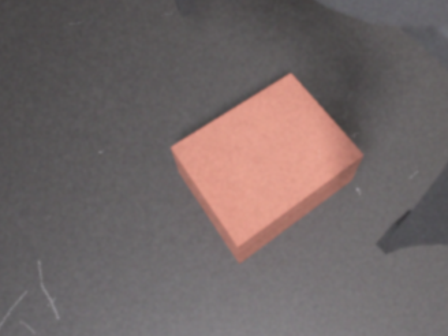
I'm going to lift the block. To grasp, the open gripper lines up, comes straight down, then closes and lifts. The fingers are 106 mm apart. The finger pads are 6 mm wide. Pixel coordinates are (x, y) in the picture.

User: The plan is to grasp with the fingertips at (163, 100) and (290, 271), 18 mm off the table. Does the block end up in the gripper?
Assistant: Yes.
